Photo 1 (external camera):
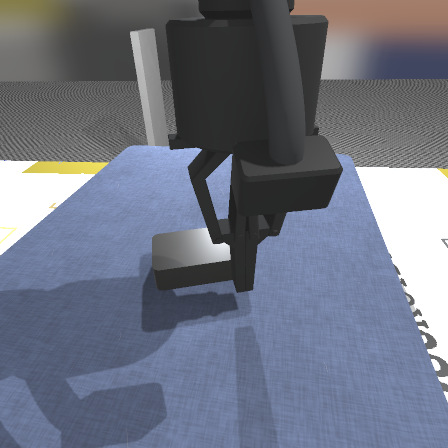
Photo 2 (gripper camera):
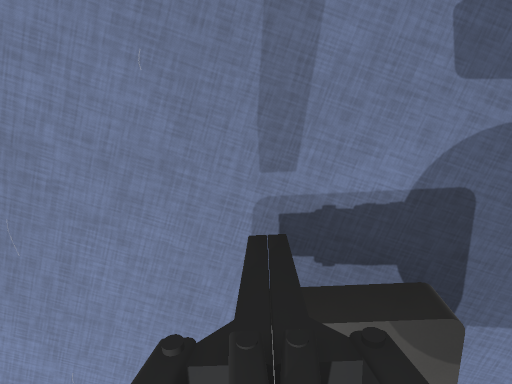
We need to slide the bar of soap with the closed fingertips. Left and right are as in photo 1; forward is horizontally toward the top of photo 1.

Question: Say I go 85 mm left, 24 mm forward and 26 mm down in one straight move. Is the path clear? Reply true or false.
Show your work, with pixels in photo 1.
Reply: Path of the gripper's tip: (242, 283) to (149, 286)
Height above the table: 20 mm to -5 mm
After 39 mm, a finger hits the bar of soap at (198, 277).
Answer: false
